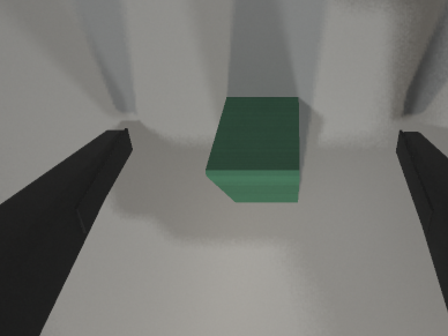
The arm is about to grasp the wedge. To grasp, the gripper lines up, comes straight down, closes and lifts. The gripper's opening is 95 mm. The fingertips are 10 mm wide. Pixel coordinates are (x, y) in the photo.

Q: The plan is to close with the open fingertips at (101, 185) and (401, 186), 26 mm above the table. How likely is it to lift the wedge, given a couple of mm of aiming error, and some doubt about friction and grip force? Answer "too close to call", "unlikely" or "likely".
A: likely
